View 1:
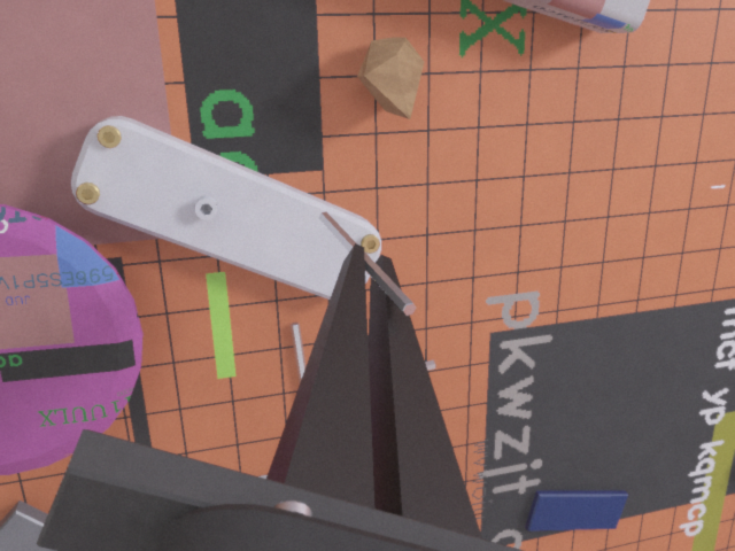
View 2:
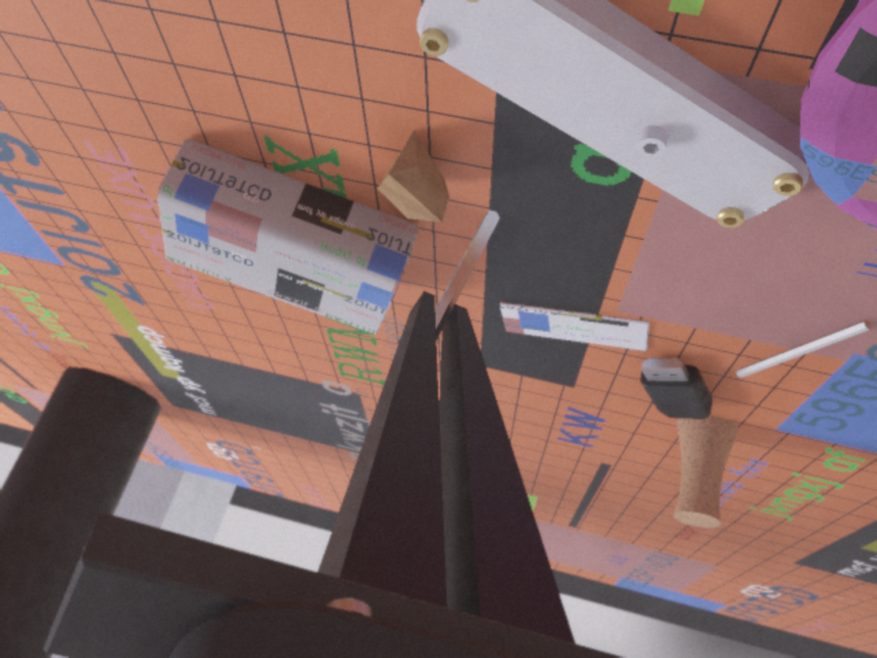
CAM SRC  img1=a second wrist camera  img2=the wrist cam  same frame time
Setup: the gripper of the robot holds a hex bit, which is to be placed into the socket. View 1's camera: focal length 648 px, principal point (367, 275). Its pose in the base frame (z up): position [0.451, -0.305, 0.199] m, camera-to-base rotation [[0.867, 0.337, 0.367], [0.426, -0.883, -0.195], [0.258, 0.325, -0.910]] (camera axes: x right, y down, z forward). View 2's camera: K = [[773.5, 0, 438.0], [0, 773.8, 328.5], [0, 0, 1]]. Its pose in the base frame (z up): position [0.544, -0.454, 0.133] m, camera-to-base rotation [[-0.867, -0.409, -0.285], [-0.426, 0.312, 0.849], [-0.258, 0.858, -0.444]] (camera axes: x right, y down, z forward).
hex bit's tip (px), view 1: (323, 216)
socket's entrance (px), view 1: (206, 209)
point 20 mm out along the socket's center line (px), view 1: (208, 227)
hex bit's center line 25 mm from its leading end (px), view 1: (360, 256)
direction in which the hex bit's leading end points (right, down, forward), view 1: [-0.39, -0.43, 0.81]
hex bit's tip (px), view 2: (492, 215)
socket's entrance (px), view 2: (651, 148)
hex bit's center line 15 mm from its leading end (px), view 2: (466, 266)
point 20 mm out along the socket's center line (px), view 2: (637, 222)
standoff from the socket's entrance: 24.4 mm
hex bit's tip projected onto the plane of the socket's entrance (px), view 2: (517, 128)
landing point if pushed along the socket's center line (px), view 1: (307, 196)

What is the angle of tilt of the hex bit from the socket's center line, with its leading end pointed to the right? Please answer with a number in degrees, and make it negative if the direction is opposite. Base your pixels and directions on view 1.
-8

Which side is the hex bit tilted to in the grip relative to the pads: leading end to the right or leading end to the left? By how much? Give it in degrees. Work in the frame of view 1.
14 deg left

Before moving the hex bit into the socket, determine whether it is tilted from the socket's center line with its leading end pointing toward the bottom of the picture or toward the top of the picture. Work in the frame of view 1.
up

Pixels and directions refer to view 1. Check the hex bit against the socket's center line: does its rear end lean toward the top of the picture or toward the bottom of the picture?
down

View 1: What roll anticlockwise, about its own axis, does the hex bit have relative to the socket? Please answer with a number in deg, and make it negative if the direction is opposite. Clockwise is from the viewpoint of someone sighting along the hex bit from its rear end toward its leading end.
0

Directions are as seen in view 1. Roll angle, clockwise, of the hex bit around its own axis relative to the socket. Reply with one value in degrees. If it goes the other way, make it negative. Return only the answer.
0

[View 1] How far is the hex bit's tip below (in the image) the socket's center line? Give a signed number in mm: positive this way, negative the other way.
-2.0

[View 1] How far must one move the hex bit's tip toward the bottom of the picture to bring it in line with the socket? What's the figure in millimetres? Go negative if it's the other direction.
2.0

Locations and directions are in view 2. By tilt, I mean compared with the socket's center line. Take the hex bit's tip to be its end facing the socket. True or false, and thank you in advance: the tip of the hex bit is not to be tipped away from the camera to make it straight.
True

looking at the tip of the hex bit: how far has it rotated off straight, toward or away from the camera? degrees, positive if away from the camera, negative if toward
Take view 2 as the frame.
+8°
